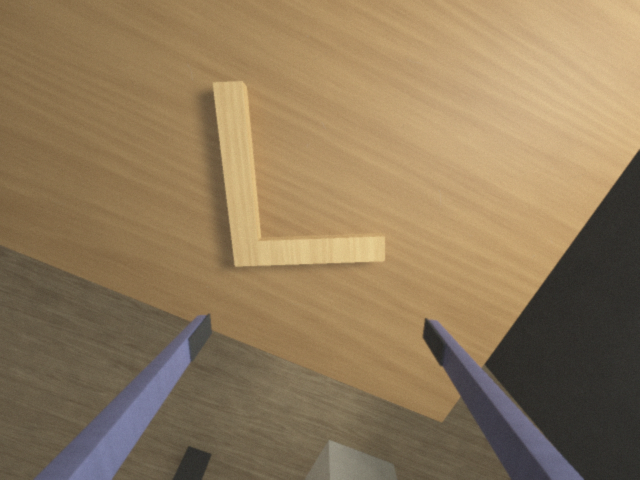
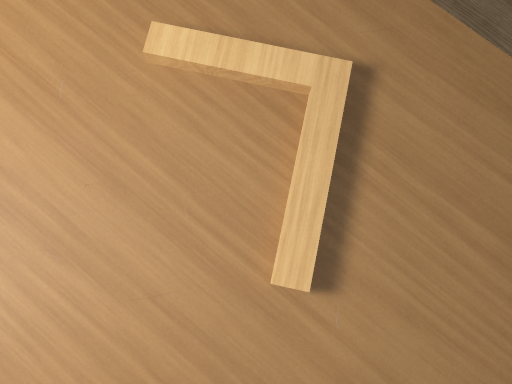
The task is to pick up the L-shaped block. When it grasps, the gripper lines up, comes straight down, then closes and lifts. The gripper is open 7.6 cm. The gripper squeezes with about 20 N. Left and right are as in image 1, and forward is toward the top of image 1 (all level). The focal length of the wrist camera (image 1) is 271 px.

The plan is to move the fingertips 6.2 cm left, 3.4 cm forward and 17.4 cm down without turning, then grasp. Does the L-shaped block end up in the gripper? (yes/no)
yes

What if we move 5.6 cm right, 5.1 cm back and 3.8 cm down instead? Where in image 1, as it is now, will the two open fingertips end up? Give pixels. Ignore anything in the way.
(352, 370) and (492, 372)

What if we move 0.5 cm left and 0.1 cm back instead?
(198, 326) and (409, 331)
